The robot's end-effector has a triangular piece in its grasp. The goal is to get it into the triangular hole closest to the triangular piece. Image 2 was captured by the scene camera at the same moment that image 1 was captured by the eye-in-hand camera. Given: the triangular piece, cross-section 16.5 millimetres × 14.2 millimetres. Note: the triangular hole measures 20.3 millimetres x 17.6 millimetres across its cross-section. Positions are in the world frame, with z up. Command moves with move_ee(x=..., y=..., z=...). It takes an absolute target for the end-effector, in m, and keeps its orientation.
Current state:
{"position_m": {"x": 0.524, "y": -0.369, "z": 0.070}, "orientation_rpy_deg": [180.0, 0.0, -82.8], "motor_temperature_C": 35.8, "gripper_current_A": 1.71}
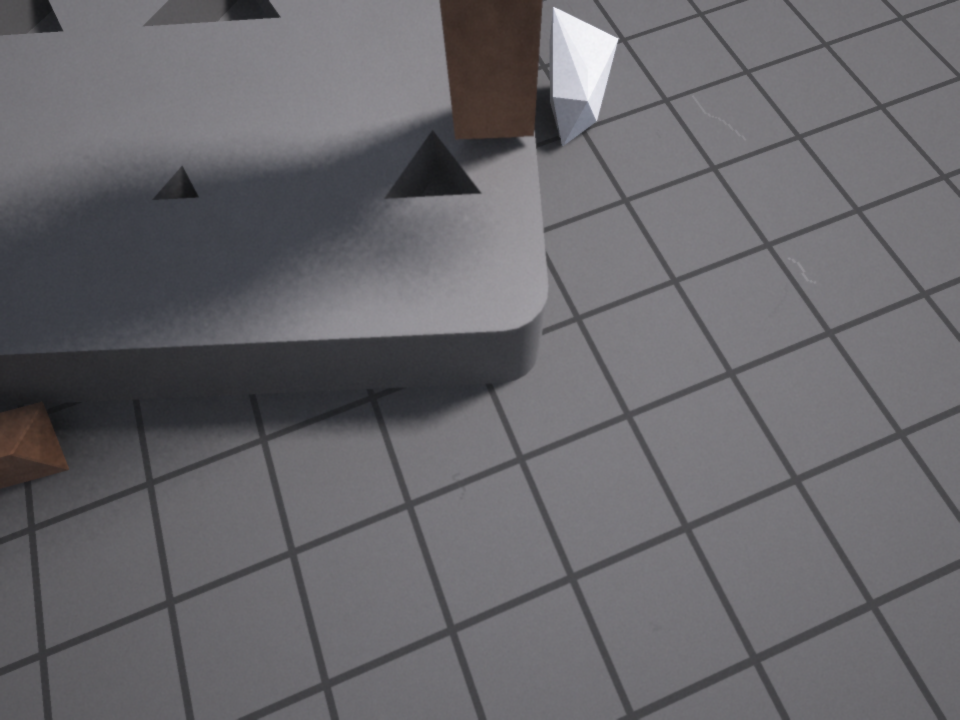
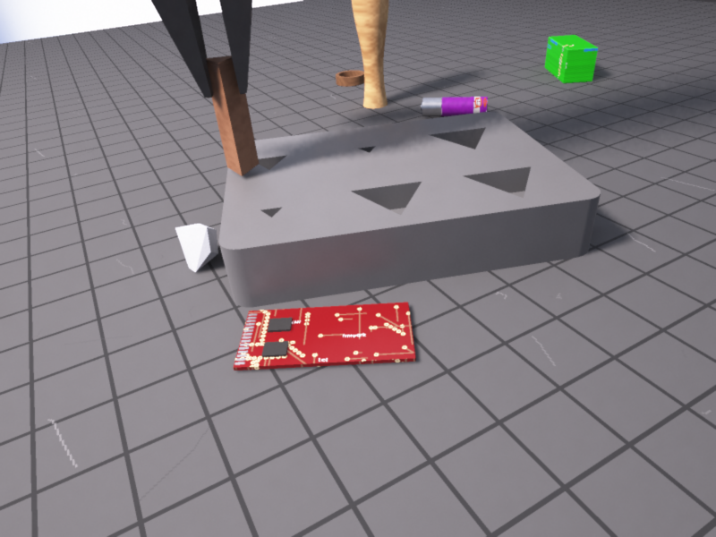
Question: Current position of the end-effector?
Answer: {"x": 0.524, "y": -0.369, "z": 0.070}
